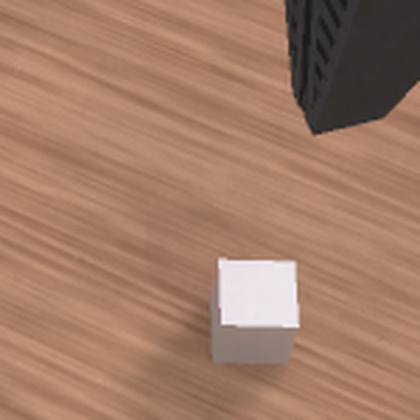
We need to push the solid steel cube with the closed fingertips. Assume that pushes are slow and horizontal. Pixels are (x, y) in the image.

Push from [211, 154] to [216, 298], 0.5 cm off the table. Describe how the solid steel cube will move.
It slides, and turns counterclockwise by about 20° (seen from above).

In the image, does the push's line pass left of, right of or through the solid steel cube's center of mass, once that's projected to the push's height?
Left of it
